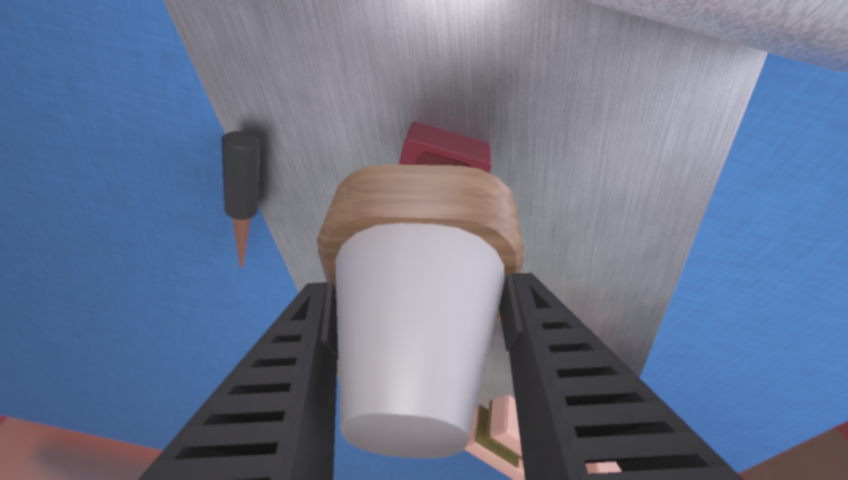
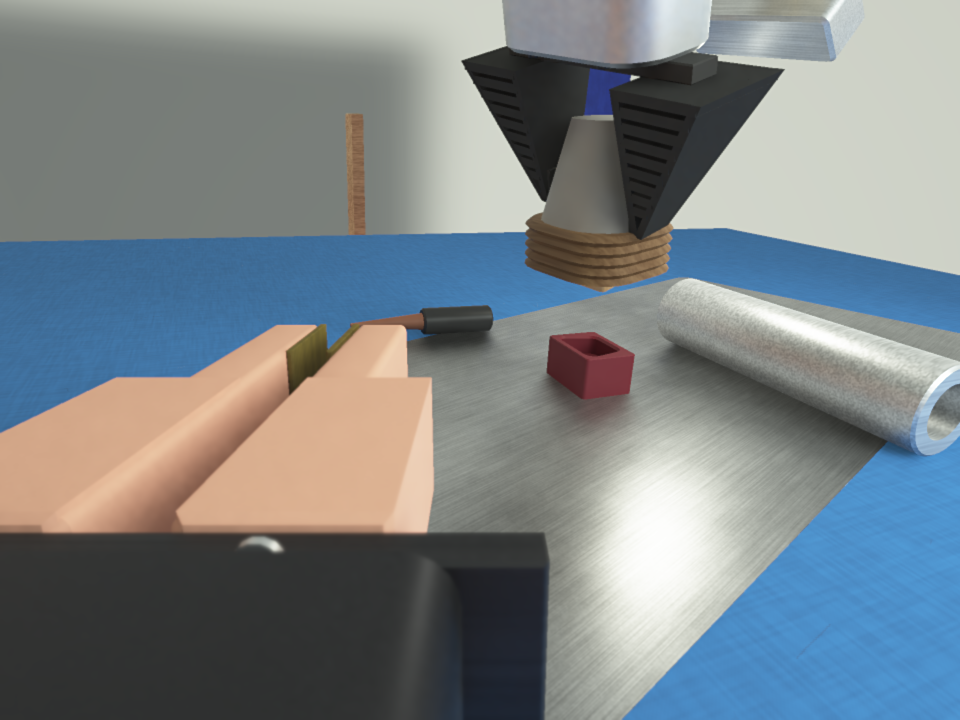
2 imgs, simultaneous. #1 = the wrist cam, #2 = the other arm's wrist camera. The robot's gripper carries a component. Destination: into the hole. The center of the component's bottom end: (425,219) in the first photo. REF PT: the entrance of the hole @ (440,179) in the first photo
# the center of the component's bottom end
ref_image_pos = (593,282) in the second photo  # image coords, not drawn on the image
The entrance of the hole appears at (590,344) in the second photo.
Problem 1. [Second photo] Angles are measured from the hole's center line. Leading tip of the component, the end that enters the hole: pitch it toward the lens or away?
Toward the lens

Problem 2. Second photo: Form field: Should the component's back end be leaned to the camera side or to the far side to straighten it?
The back end should be leaned 6° to the far side.

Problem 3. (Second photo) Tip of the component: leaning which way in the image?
Right

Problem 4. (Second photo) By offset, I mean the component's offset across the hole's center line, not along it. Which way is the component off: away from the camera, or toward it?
away

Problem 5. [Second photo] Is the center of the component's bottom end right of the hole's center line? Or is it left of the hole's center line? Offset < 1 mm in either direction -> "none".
Left

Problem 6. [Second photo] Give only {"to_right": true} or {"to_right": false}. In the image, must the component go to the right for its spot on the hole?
{"to_right": true}

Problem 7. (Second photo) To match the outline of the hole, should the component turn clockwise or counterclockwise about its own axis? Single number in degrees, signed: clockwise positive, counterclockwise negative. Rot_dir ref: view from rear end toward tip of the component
15

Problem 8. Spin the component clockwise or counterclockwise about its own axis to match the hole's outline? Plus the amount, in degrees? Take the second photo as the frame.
15° clockwise
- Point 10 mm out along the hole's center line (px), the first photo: (438,192)
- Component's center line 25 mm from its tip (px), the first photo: (420,276)
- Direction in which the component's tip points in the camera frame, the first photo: [0.07, -0.69, 0.72]
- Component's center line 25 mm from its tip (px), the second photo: (597,225)
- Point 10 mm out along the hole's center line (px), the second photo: (593,323)
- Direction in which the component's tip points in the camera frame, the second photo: [0.01, 0.90, 0.44]
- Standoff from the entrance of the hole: 27.9 mm
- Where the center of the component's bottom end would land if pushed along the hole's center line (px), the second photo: (587,342)
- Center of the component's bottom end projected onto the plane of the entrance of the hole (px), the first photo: (433,178)

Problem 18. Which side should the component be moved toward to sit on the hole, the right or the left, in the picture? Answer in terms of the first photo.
right

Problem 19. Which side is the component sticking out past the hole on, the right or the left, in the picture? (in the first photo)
left
